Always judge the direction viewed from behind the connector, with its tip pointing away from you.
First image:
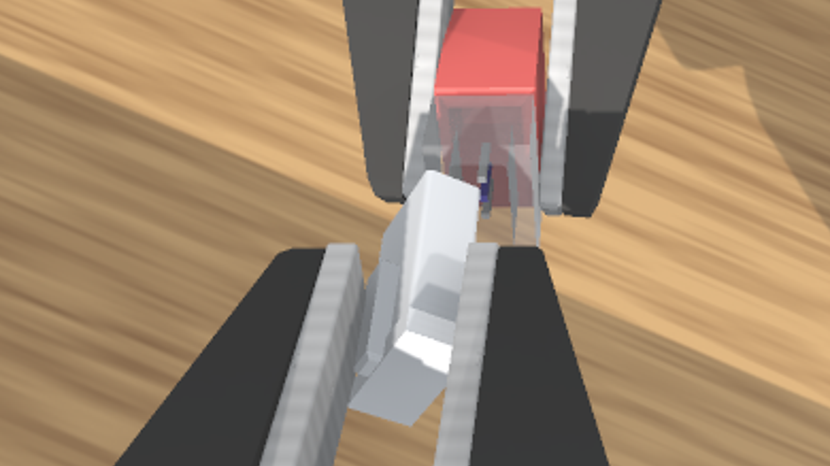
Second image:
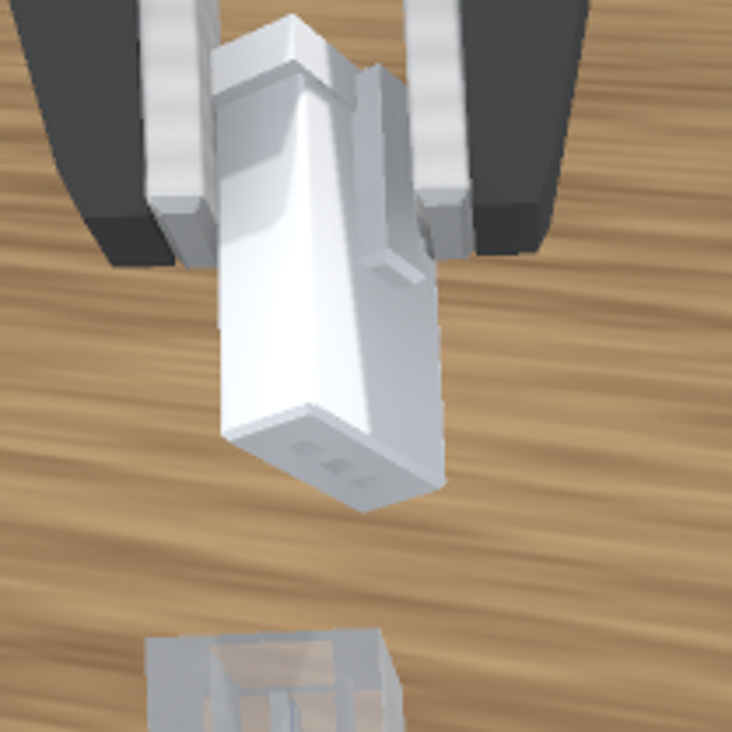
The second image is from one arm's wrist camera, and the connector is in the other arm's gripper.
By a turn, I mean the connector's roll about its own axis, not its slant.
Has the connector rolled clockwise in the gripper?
yes
